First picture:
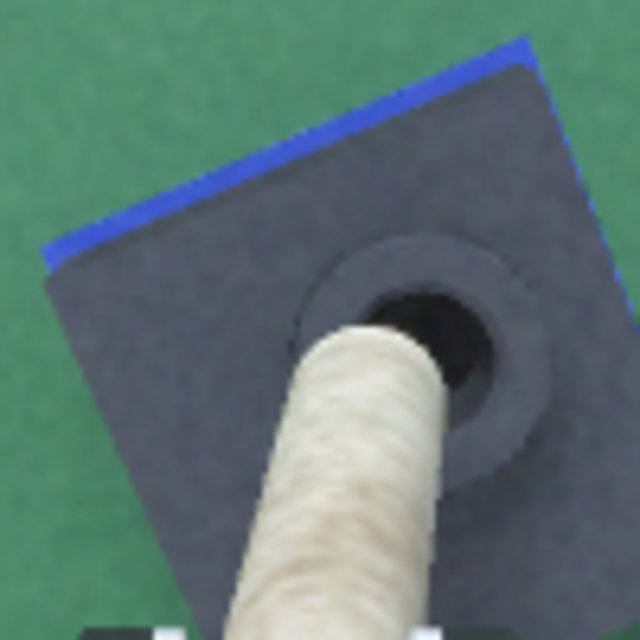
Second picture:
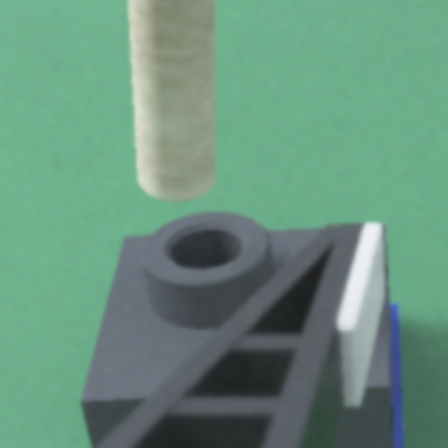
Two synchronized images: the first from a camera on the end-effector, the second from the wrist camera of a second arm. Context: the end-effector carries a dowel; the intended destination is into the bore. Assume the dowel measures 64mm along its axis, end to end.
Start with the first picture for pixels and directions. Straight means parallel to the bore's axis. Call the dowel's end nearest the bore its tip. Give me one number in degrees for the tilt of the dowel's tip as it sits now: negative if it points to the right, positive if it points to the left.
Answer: -5°

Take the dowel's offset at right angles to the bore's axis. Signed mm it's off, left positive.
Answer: 4.4 mm

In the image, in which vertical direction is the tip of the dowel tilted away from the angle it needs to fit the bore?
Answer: Up

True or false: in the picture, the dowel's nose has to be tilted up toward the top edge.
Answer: False

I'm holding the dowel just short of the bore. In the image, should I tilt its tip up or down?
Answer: Down
